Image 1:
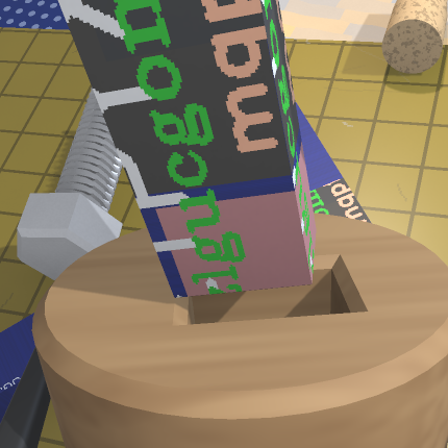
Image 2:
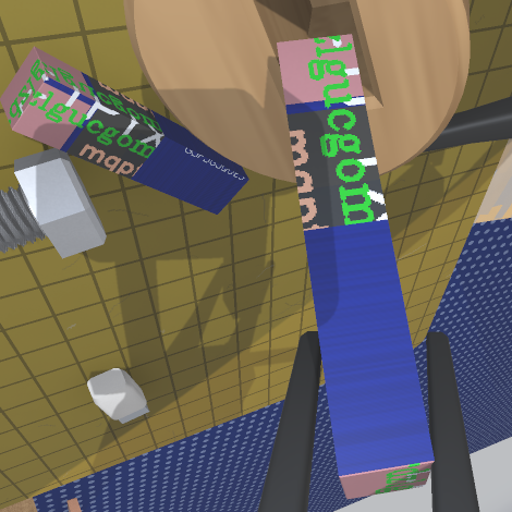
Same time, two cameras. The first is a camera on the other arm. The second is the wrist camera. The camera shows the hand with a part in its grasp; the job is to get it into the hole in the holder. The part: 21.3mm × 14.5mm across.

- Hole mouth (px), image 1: (265, 286)
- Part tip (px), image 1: (247, 263)
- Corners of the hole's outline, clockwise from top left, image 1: (188, 268), (331, 258), (353, 306), (185, 318)
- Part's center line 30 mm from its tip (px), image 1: (194, 64)
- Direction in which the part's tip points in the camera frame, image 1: [0.19, 0.70, 0.69]
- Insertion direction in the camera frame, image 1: [0.03, 0.83, 0.55]
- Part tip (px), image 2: (319, 81)
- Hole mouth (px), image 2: (316, 56)
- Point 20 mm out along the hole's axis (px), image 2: (306, 124)
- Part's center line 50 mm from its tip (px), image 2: (355, 294)
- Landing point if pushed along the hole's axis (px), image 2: (321, 67)
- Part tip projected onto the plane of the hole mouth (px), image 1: (249, 287)

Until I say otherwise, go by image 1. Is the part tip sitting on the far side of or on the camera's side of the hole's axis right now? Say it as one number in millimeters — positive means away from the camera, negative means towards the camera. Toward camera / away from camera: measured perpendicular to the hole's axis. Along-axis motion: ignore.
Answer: -0.3

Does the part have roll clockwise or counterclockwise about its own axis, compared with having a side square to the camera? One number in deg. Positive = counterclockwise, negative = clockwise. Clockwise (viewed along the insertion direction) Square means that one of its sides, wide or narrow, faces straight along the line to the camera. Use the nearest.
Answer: -16

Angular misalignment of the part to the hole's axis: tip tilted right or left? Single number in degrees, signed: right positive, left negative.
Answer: +10

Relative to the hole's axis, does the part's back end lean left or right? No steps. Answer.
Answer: Left

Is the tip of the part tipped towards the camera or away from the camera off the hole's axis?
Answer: Away

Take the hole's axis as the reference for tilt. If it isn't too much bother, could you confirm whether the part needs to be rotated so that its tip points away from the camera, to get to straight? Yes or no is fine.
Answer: No

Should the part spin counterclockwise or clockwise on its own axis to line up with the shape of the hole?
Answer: Counterclockwise

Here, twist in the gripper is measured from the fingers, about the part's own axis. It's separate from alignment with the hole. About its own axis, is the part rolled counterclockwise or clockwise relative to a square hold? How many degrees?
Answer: Clockwise, 1 degree

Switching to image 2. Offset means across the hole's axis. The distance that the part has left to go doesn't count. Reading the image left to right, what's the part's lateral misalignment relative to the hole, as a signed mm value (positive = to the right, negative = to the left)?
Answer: +1.3 mm

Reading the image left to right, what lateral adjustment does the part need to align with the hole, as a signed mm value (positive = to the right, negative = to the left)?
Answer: -1.3 mm
